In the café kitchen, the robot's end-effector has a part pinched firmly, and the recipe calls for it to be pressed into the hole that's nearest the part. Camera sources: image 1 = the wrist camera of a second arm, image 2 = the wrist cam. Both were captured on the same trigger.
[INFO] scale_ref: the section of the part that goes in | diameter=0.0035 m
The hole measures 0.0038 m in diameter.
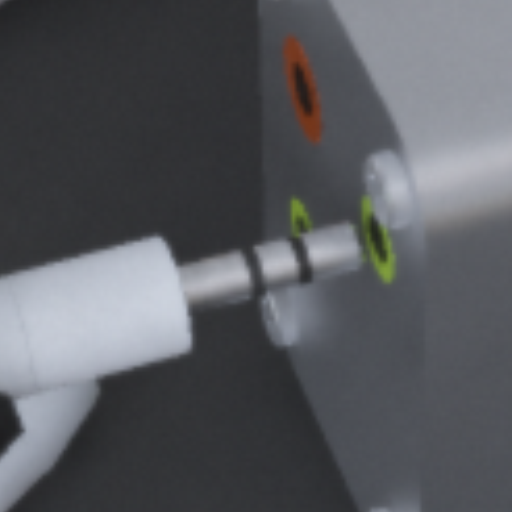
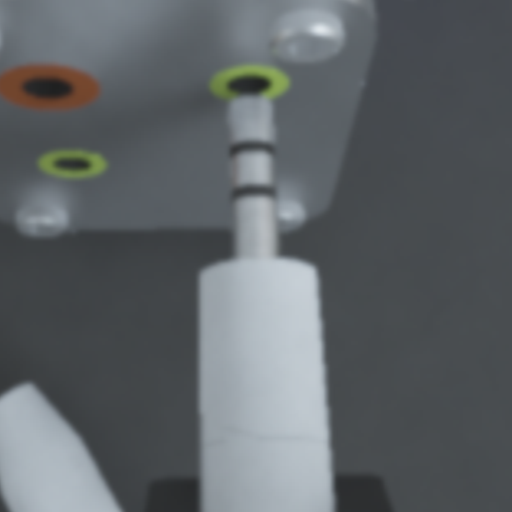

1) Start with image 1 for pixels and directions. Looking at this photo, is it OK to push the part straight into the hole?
Yes. It's lined up and straight, so slide it straight in.
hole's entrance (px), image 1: [377, 238]
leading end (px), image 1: [359, 243]
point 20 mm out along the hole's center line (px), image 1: [109, 311]
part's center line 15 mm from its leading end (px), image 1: [158, 297]
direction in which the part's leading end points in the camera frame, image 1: [0.93, -0.23, 0.30]
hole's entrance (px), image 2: [249, 84]
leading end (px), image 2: [249, 99]
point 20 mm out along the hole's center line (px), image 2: [260, 342]
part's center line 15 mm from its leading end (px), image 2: [258, 290]
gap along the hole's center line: 1 mm
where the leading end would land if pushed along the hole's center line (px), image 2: [249, 83]
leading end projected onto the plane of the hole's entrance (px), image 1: [377, 238]
